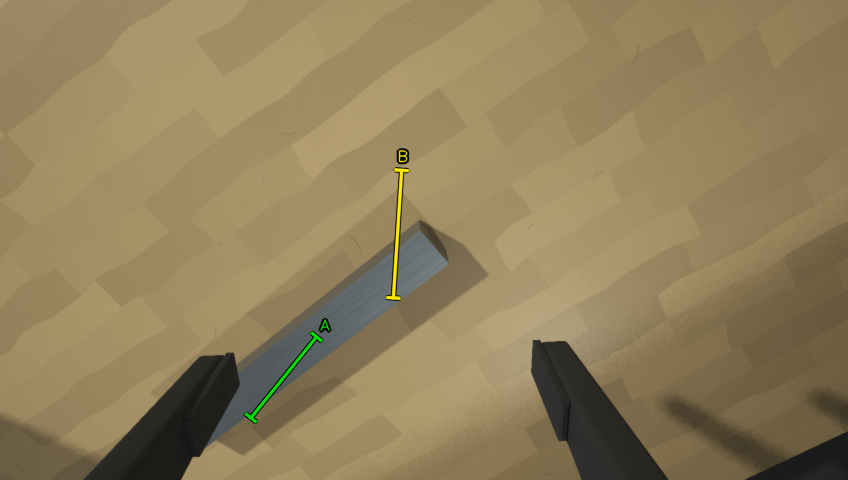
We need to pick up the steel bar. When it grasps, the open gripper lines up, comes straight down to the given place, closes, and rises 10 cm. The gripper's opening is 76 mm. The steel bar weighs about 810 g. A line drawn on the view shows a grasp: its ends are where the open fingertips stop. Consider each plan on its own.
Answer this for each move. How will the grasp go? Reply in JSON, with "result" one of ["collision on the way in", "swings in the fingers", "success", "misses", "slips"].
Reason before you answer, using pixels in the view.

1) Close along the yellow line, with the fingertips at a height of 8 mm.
Open fingertips: (393, 297) and (401, 170)
Way in: a finger hits the steel bar at (391, 306).
Answer: {"result": "collision on the way in"}

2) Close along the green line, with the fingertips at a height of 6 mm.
Open fingertips: (250, 417) and (316, 336)
Way in: a finger hits the steel bar at (306, 342).
Answer: {"result": "collision on the way in"}
